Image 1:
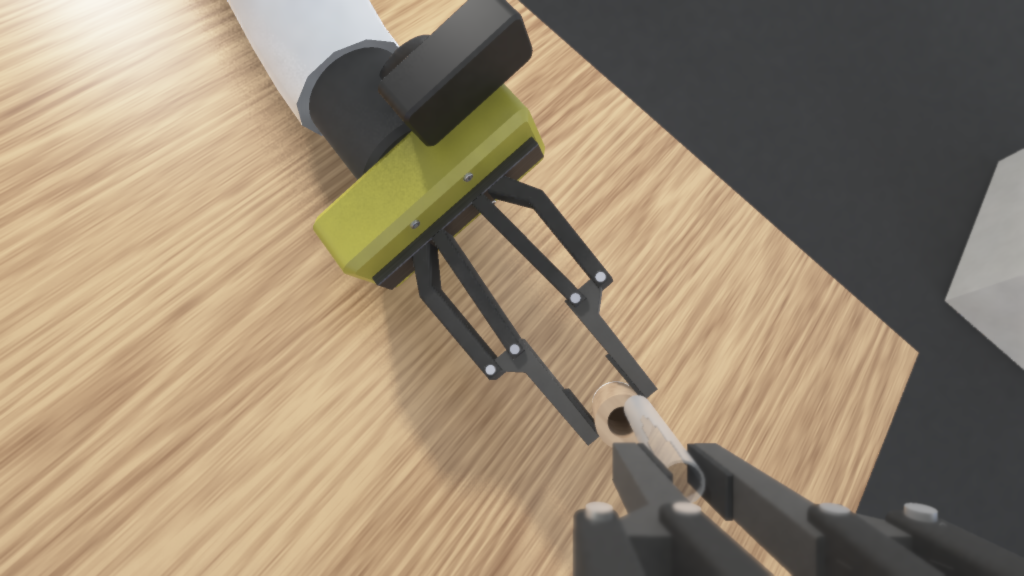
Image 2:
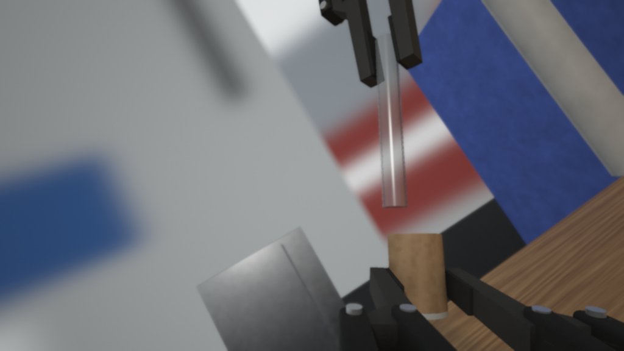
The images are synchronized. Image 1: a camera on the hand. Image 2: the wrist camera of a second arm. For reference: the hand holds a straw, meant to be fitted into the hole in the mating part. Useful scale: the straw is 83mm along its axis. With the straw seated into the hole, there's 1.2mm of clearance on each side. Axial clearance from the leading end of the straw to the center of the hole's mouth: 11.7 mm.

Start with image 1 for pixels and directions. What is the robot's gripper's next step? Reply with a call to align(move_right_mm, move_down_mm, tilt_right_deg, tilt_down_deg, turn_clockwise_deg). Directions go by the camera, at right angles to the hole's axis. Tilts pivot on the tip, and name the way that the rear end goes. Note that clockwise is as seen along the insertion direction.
align(-4.3, 8.2, 0, 0, 0)
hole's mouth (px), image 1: (623, 422)
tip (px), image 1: (637, 408)
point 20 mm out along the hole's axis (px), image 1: (628, 434)
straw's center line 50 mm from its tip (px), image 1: (659, 444)
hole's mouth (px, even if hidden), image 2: (413, 234)
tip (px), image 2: (395, 207)
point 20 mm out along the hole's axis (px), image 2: (411, 189)
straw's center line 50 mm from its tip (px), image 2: (389, 101)
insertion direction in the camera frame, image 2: [0.00, 0.98, -0.20]
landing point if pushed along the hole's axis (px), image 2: (396, 234)
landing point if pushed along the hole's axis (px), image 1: (634, 402)
